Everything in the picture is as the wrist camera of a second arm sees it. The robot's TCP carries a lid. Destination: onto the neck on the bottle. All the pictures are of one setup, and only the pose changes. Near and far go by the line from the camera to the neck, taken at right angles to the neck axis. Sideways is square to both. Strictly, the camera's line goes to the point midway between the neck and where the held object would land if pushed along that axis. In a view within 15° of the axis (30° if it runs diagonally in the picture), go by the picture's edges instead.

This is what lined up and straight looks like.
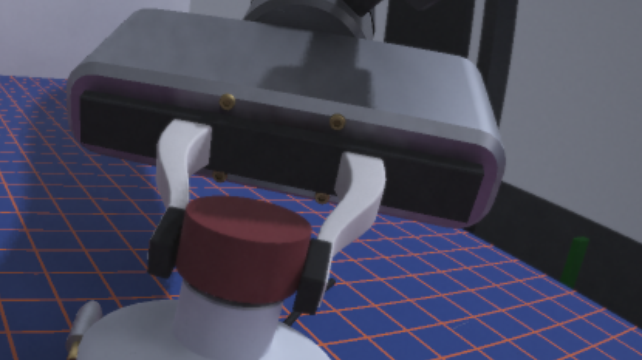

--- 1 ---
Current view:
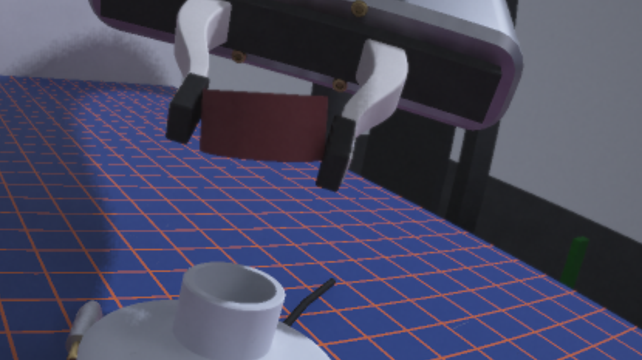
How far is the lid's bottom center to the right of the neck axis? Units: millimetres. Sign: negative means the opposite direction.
+0.1
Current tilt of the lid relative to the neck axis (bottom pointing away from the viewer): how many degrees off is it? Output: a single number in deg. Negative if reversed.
-7.3
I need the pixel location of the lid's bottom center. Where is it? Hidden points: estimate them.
(261, 154)
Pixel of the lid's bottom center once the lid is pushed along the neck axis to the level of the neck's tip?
(237, 271)

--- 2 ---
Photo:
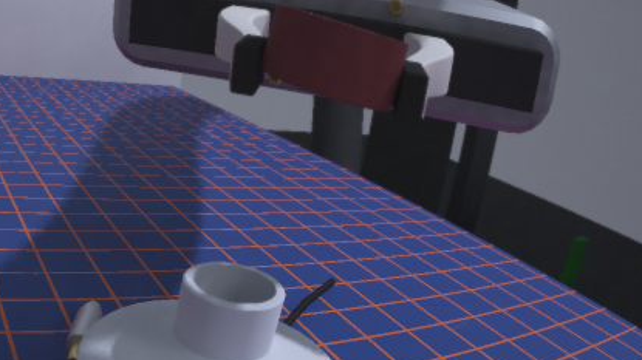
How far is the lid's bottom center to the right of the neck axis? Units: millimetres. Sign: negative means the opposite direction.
+12.1
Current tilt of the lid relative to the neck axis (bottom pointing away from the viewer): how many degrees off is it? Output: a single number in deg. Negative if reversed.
+0.3
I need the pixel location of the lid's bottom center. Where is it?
(325, 88)
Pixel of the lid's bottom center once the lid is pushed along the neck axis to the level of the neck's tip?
(281, 296)

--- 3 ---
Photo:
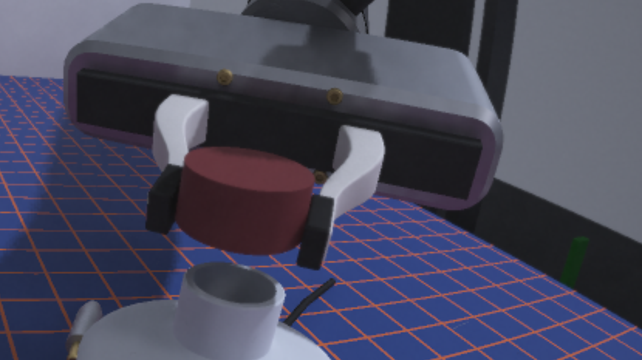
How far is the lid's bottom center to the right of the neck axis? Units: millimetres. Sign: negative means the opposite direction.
-2.0
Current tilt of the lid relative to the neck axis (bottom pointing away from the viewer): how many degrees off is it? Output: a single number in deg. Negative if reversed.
+2.8
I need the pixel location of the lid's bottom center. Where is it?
(238, 226)
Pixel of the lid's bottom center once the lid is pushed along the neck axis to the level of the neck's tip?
(226, 283)

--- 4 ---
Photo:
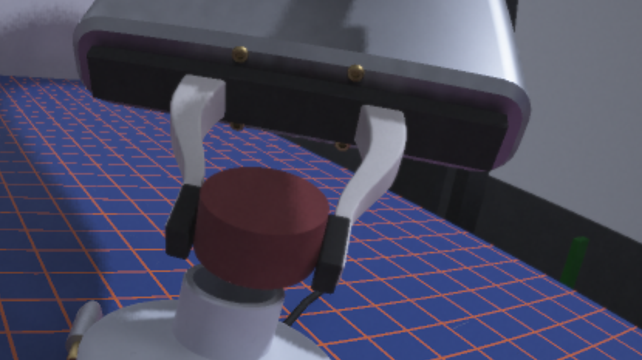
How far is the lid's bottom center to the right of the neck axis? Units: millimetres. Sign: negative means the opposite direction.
+3.1
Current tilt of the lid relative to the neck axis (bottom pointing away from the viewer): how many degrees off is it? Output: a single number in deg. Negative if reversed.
+12.8
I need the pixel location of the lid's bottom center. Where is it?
(255, 250)
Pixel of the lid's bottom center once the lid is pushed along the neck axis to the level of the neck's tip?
(247, 282)

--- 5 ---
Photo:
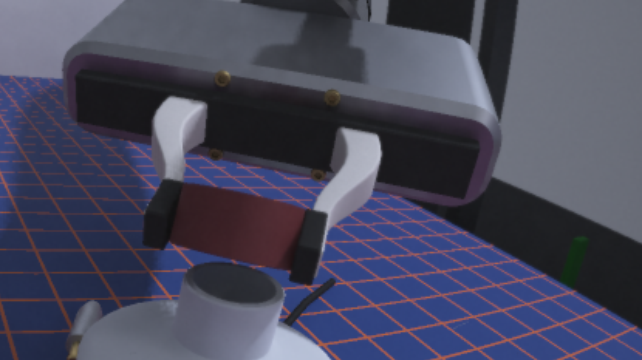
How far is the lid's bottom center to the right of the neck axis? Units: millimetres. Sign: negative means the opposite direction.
-2.6
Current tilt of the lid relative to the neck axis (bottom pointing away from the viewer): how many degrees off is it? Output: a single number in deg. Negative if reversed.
-19.9
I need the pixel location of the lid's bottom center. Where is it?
(230, 256)
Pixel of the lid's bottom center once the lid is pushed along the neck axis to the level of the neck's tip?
(224, 280)

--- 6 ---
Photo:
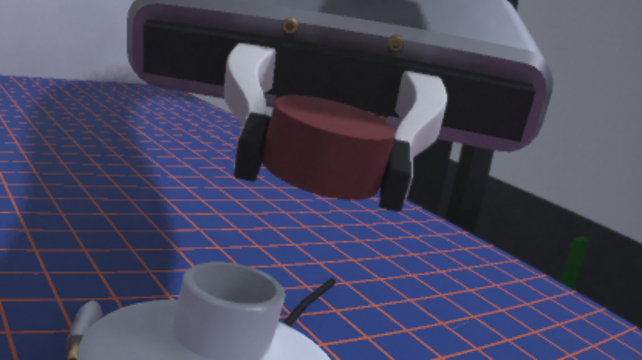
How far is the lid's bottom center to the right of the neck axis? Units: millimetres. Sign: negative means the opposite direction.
+15.0
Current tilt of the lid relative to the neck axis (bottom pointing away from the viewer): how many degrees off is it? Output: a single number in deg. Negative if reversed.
+5.4
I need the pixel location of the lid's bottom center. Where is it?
(320, 173)
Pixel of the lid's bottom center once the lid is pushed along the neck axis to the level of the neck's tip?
(296, 277)

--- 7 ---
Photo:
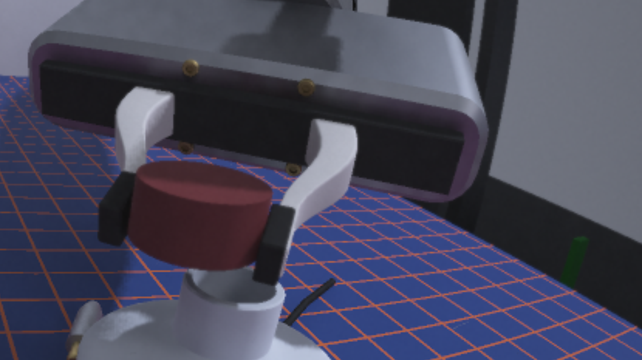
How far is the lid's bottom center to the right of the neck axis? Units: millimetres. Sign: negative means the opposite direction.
-11.7
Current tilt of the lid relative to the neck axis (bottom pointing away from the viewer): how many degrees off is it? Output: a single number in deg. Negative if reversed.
0.0
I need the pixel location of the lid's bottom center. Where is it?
(193, 242)
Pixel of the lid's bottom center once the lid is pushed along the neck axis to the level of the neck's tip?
(184, 288)
